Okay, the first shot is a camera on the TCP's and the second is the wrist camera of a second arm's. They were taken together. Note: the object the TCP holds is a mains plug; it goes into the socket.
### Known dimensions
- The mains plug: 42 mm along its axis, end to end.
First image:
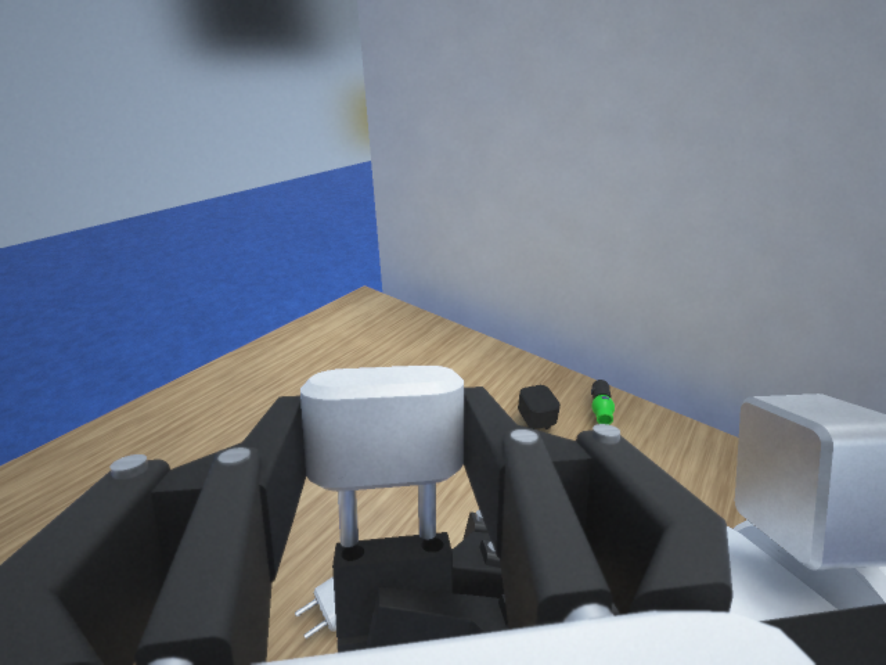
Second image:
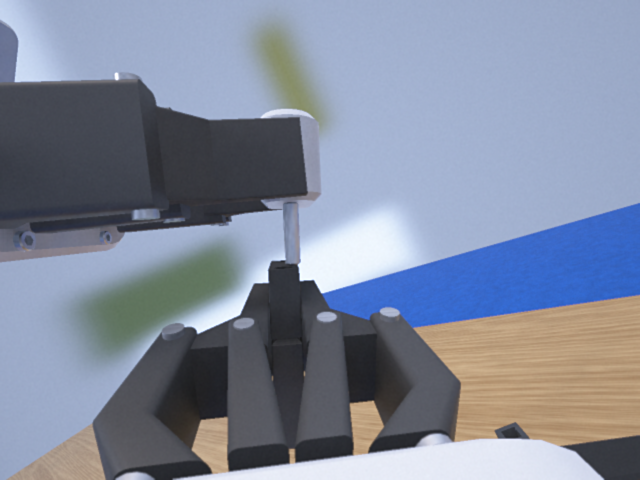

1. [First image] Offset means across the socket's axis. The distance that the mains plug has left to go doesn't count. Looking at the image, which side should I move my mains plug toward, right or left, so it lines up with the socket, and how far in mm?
Right, 1 mm
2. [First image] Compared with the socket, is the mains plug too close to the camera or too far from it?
Too far
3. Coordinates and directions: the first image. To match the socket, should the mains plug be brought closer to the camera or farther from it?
Closer
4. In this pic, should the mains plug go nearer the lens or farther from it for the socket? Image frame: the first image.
Nearer
